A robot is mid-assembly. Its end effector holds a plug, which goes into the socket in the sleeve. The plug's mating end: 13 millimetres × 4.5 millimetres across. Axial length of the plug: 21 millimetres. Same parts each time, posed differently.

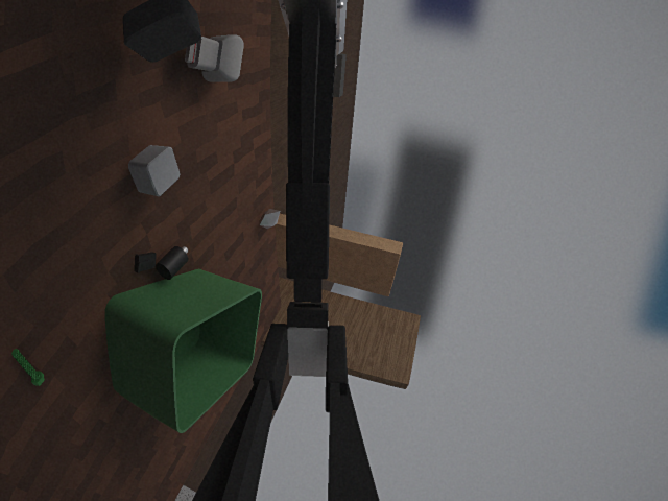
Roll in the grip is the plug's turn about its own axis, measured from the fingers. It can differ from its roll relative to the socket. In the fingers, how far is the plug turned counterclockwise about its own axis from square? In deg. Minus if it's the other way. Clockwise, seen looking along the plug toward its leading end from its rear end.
0
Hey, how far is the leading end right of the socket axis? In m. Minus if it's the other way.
0.0000
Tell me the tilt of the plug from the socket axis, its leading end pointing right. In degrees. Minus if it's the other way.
0
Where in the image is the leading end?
[308, 300]
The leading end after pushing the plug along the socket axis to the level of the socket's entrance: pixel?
[308, 305]

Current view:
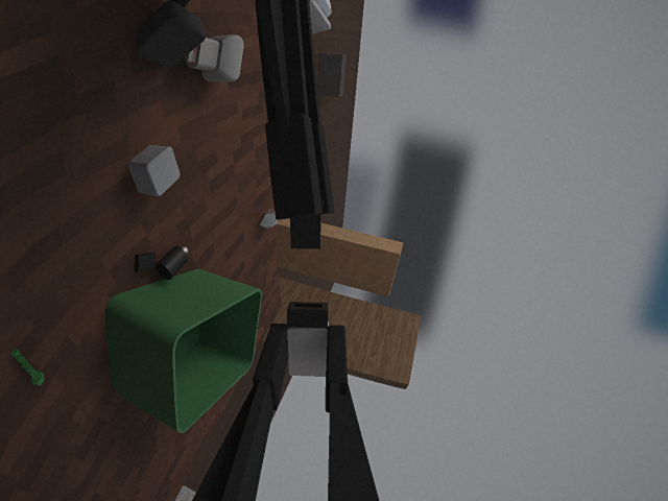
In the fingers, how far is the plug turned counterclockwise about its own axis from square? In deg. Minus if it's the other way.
17
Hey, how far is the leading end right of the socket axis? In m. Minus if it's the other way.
-0.0009
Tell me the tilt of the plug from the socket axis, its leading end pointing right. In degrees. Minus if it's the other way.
0
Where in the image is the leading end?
[305, 247]
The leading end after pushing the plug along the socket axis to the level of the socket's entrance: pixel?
[306, 311]

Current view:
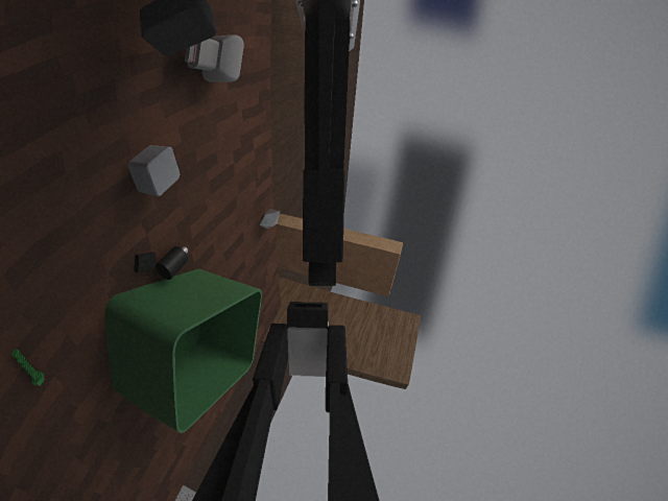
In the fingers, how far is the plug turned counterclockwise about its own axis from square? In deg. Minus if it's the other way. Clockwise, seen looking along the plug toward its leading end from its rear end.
0
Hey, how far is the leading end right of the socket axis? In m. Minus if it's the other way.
0.0068
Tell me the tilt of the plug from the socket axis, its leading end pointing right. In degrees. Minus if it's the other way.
-1
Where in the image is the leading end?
[322, 284]
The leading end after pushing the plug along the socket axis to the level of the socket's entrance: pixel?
[322, 306]

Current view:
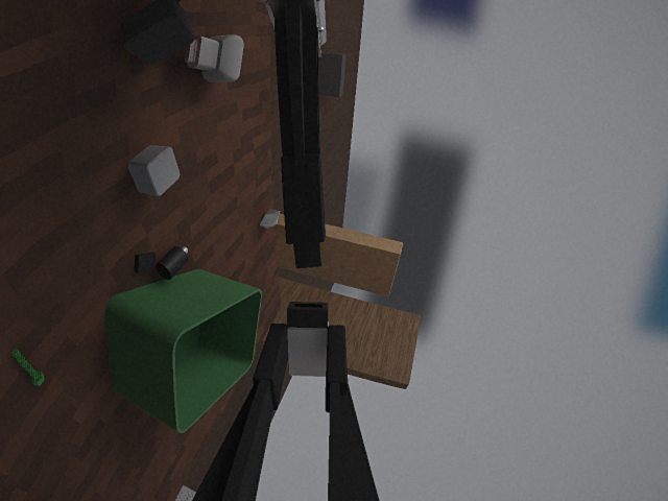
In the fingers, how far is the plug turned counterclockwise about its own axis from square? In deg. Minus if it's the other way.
0
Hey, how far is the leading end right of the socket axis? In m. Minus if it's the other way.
0.0006
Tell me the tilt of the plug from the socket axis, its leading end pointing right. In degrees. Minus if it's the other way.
6
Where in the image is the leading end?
[309, 266]
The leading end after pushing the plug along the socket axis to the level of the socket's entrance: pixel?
[309, 296]

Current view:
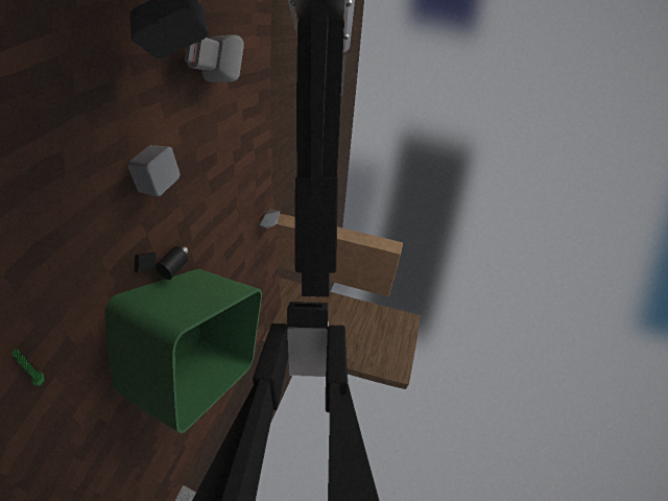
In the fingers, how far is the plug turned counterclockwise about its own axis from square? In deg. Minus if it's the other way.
-3
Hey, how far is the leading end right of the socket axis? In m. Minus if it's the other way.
0.0037
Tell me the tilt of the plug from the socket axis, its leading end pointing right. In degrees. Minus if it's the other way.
0
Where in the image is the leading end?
[315, 295]
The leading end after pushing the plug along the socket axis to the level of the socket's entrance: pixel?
[315, 306]
